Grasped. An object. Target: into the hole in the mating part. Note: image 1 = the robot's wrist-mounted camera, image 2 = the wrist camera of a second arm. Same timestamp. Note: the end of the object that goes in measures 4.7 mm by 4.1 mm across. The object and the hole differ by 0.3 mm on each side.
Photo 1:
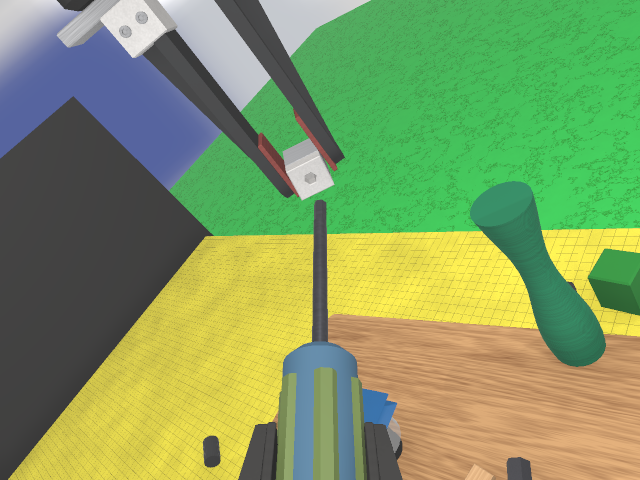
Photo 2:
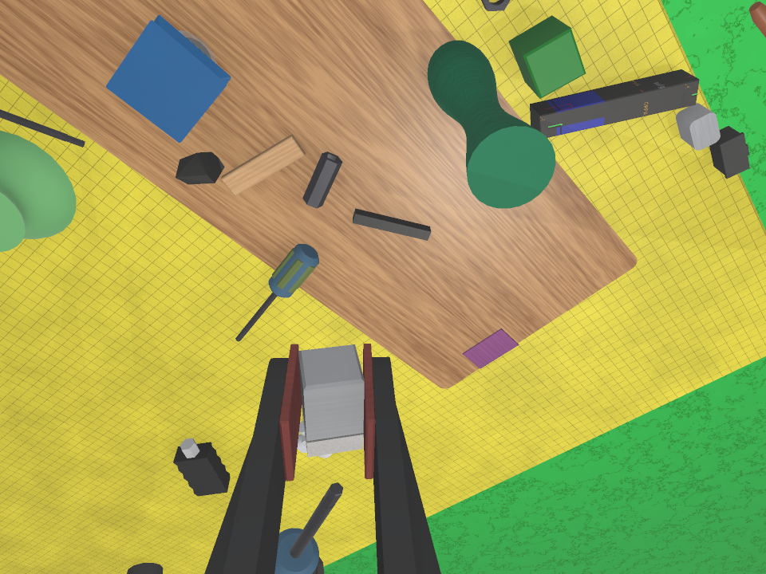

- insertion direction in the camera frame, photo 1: [-0.12, -0.49, 0.87]
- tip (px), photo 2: (336, 488)
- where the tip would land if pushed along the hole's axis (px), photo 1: (312, 176)
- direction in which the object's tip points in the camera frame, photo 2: [0.32, -0.66, -0.68]
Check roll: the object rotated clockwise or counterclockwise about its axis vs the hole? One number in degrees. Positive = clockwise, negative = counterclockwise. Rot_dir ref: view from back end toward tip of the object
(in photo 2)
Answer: 10
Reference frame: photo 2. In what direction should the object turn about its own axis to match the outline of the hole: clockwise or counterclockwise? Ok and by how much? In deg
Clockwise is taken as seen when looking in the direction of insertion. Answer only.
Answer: counterclockwise, 10°
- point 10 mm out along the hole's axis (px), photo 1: (313, 188)
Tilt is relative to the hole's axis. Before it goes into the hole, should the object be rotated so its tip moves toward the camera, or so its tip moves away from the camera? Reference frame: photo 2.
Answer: It should be rotated so its tip moves away from the camera.
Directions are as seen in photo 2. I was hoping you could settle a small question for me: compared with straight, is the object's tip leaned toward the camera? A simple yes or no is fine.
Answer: Yes
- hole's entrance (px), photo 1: (310, 178)
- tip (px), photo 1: (320, 203)
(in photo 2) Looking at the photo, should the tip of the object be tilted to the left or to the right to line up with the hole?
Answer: To the left.
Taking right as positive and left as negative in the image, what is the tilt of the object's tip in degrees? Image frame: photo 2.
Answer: 15°
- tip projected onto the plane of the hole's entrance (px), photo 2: (336, 434)
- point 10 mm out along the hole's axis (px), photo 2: (332, 454)
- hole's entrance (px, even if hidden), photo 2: (332, 433)
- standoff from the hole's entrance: 26.9 mm
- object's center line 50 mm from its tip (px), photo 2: (303, 540)
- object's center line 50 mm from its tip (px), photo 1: (320, 315)
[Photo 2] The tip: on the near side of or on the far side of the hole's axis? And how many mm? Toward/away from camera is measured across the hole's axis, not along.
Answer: near side, 0.4 mm
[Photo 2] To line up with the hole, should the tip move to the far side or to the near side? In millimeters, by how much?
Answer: far side, 0.4 mm
